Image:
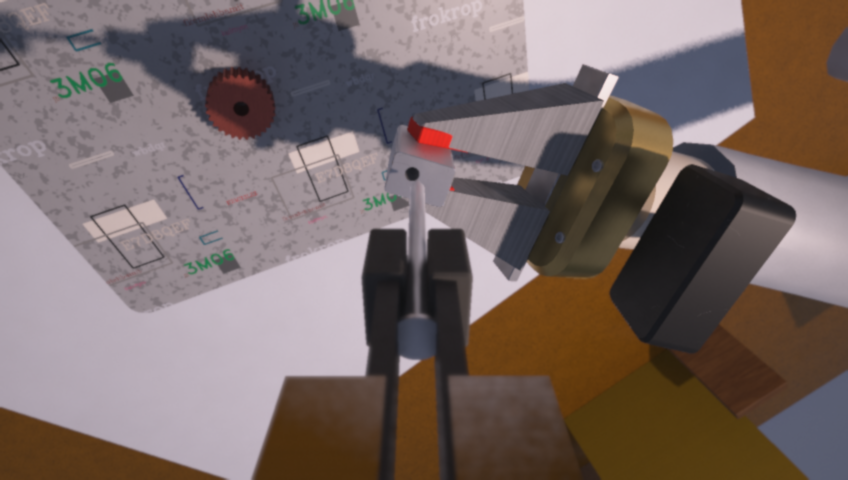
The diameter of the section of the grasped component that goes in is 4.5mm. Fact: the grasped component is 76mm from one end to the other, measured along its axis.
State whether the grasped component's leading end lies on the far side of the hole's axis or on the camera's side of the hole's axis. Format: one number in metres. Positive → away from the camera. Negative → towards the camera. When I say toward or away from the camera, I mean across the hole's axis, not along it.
0.000
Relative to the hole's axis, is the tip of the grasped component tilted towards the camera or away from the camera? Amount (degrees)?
towards, 1°
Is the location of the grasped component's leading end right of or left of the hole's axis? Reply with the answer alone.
right
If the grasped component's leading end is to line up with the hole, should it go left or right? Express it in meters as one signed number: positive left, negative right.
0.002
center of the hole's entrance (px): [412, 174]
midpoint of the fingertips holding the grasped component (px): [417, 263]
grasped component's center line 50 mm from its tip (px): [417, 262]
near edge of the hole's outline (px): [412, 167]
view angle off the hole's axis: 20°
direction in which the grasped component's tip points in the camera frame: [0.00, -0.48, 0.88]
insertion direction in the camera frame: [0.00, -0.46, 0.89]
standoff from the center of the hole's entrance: 0.006 m
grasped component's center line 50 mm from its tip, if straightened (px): [418, 259]
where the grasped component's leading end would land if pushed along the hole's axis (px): [417, 174]
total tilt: 1°
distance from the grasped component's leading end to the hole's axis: 0.002 m
